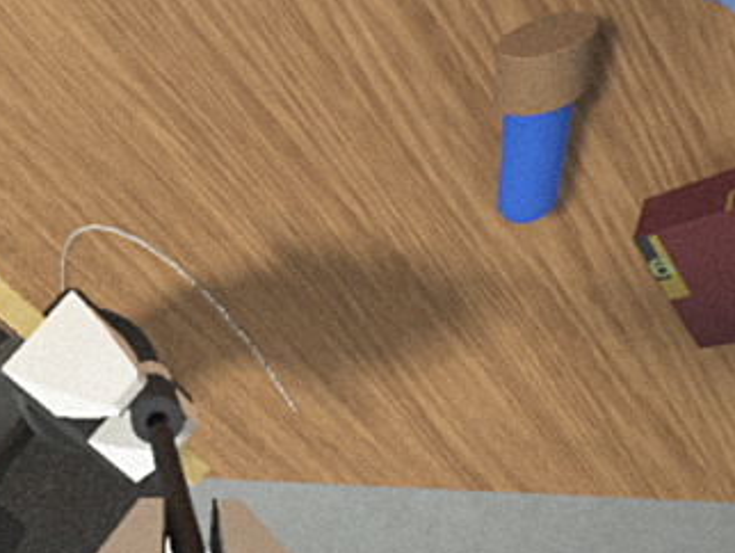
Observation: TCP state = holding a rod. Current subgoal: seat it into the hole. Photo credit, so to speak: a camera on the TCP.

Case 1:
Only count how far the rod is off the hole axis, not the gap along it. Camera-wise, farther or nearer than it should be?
Nearer
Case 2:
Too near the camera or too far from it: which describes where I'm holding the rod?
Too near the camera.
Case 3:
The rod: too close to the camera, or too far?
Too close
